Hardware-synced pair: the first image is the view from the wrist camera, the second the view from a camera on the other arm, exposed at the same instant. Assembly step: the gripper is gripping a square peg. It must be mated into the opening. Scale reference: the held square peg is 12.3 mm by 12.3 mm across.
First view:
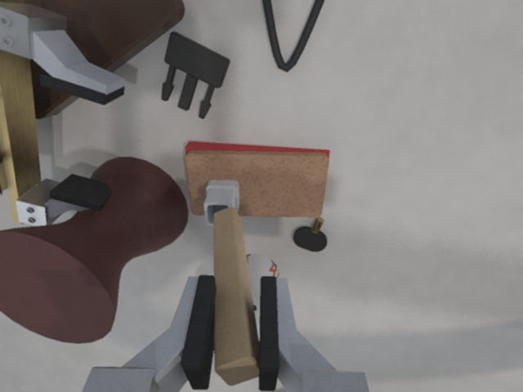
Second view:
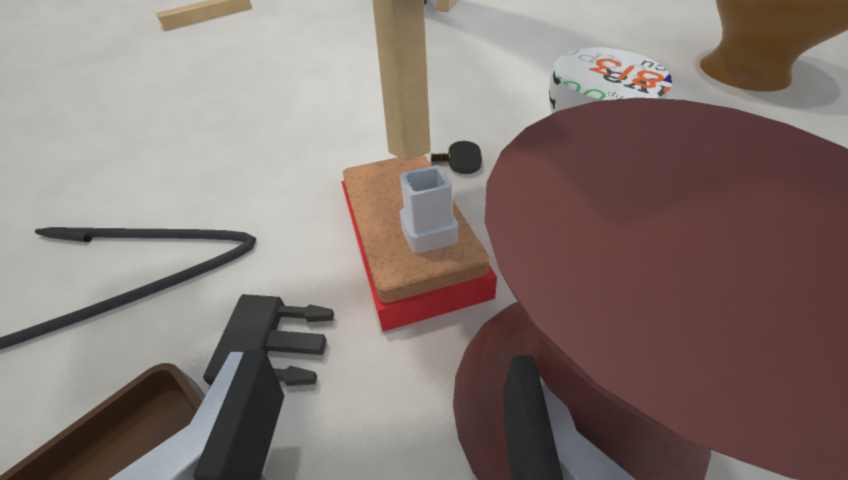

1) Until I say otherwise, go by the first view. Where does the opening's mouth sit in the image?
(218, 214)
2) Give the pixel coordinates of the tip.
(227, 217)
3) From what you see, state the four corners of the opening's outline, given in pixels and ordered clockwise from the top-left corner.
(206, 205), (228, 205), (229, 223), (208, 223)
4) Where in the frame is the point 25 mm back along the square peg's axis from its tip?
(229, 248)
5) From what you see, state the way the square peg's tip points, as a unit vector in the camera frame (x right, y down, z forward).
[-0.15, -0.51, 0.85]
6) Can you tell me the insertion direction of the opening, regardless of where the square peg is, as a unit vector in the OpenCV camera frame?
[0.00, -0.47, 0.88]
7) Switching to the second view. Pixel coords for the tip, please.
(409, 152)
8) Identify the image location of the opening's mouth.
(425, 179)
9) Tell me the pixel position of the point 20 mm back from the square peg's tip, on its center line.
(405, 96)
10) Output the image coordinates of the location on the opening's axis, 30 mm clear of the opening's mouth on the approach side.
(419, 100)
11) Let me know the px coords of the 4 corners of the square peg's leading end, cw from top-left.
(388, 152), (412, 145), (430, 152), (405, 160)
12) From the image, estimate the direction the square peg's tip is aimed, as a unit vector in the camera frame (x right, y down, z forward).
[0.05, 0.84, 0.53]
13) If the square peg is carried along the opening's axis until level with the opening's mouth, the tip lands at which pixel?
(411, 173)
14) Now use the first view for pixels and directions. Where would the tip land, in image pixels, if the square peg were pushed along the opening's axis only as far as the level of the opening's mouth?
(229, 209)
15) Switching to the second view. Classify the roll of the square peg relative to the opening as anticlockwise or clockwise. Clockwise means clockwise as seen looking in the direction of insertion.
Anticlockwise
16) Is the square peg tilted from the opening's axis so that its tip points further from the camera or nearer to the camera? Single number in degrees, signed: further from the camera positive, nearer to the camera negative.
-9
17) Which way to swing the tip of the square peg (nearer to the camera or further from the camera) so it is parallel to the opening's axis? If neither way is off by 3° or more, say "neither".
Further
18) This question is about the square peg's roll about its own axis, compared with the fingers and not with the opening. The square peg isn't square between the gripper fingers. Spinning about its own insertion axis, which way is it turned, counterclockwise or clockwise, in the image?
counterclockwise
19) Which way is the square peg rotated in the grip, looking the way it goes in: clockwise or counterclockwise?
counterclockwise
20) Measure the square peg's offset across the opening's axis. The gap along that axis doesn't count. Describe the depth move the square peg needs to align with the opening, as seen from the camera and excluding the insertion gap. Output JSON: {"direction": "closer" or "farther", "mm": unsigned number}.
{"direction": "closer", "mm": 5}
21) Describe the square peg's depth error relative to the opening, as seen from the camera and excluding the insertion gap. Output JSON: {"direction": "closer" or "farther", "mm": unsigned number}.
{"direction": "farther", "mm": 5}
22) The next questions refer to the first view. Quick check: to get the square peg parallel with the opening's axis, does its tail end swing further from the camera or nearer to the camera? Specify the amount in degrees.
1° nearer
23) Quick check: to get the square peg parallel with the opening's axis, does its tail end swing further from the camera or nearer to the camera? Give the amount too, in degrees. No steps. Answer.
1° nearer
